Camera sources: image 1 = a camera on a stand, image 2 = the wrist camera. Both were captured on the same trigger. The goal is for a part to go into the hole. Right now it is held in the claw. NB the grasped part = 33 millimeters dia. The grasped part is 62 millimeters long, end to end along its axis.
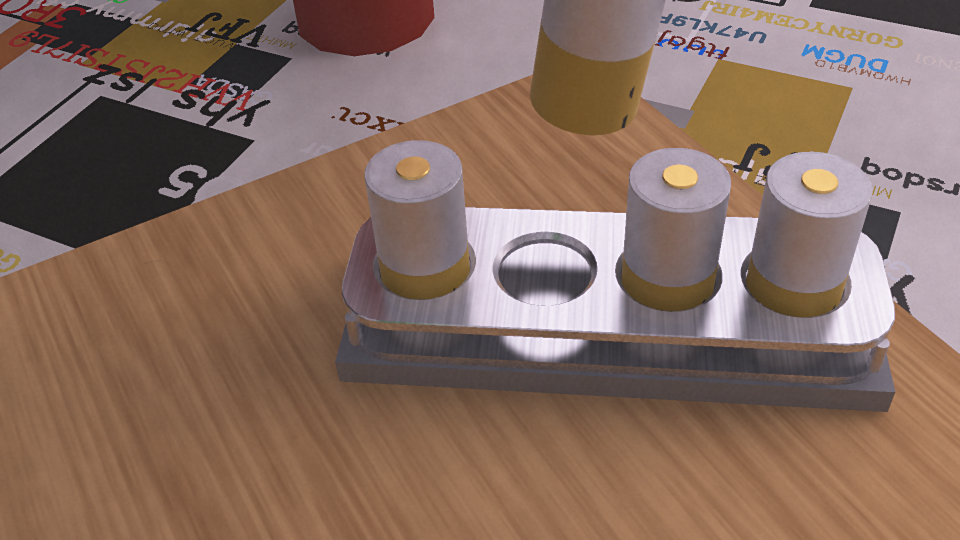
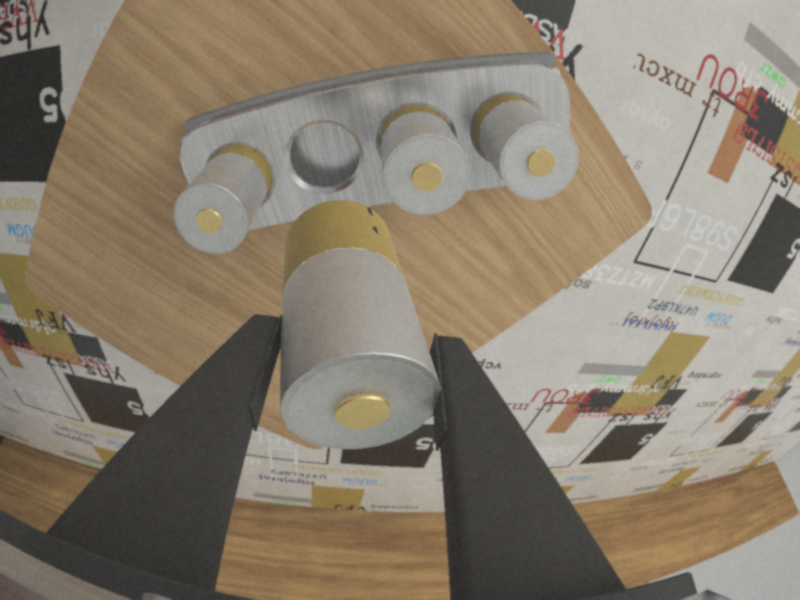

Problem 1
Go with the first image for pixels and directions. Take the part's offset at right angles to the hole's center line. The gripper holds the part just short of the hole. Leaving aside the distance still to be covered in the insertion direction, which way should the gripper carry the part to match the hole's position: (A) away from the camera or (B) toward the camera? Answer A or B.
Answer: A

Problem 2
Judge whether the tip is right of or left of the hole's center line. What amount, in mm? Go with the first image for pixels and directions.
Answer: right, 12.0 mm

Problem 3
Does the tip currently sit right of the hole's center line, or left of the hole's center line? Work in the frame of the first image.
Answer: right

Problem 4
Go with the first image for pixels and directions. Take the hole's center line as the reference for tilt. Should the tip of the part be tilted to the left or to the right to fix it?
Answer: The tip should be tilted to the right.

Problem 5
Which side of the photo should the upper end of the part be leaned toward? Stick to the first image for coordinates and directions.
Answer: The left.

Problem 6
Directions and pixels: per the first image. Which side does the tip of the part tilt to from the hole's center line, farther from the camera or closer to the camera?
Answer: farther
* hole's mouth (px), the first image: (544, 267)
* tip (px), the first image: (583, 100)
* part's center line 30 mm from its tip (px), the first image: (600, 16)
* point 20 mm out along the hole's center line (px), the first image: (544, 226)
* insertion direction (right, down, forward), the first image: [0.05, 0.71, 0.70]
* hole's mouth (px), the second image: (323, 158)
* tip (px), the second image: (338, 246)
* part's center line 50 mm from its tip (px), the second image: (355, 369)
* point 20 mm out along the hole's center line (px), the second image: (318, 173)
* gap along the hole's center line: 76.8 mm
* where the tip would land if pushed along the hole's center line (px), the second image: (350, 161)
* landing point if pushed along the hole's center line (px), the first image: (578, 277)

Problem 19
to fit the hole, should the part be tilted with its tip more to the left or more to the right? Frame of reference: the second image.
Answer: right

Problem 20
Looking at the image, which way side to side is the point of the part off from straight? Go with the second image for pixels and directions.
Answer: Left
